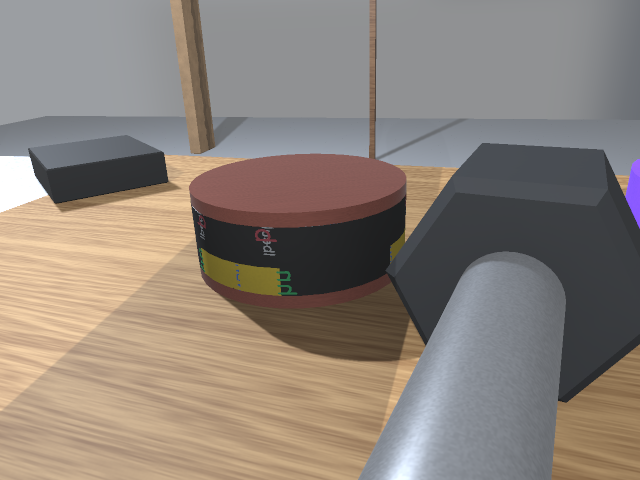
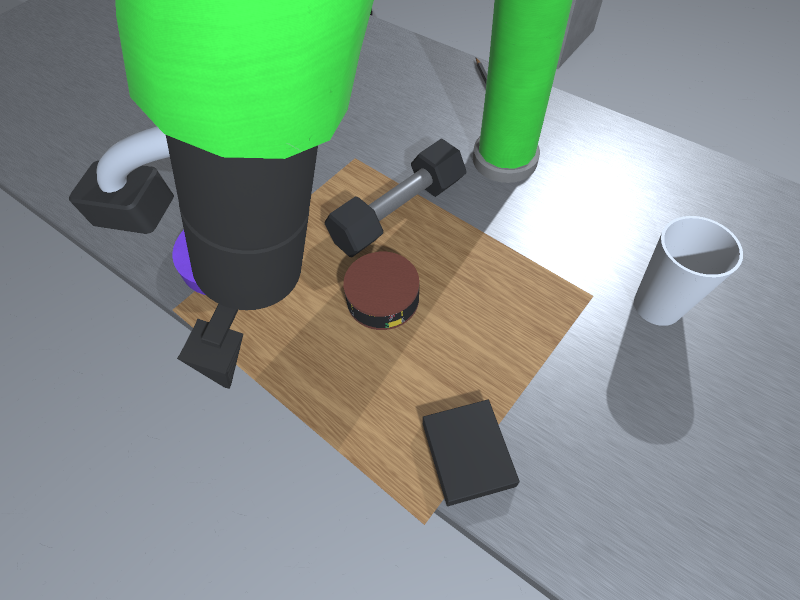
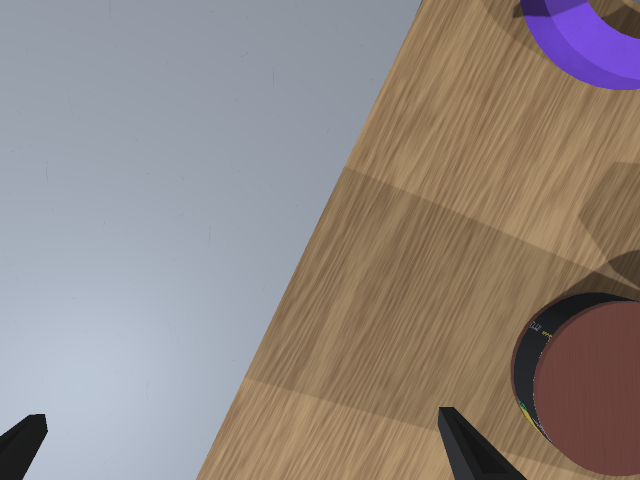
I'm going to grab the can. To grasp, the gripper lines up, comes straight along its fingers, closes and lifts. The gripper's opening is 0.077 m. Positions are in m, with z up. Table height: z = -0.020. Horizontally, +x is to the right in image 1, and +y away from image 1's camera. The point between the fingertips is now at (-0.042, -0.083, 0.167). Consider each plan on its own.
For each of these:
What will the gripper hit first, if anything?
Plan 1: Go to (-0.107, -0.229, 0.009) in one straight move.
The can
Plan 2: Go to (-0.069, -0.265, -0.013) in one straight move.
The can
